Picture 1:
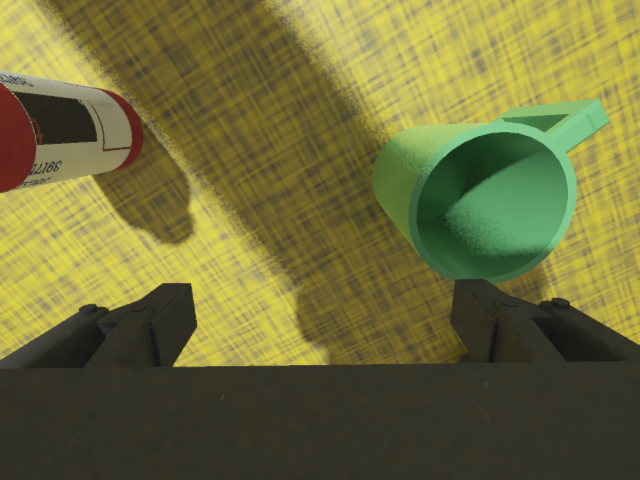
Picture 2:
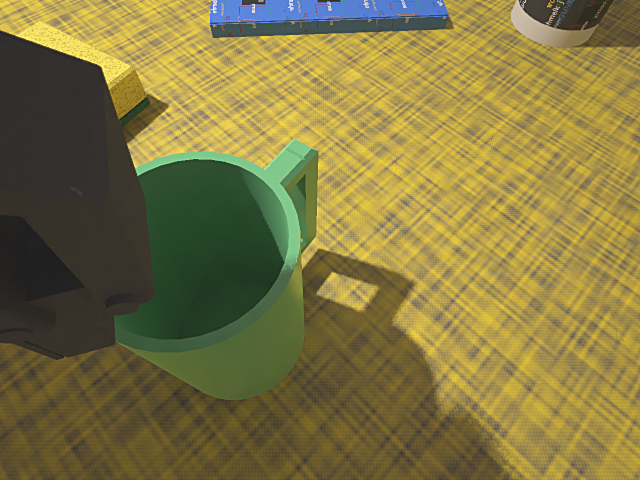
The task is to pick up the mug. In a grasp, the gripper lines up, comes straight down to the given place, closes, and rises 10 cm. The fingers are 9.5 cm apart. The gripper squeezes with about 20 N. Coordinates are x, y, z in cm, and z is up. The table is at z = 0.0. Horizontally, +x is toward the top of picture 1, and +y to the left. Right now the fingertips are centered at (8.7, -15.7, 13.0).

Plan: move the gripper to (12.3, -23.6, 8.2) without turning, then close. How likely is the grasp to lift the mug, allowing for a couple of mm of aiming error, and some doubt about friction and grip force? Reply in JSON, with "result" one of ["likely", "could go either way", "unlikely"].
{"result": "likely"}

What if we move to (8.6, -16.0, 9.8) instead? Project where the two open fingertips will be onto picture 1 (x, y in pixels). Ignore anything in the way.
(226, 274) and (433, 271)

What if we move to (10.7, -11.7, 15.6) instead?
(10, 289) and (350, 285)
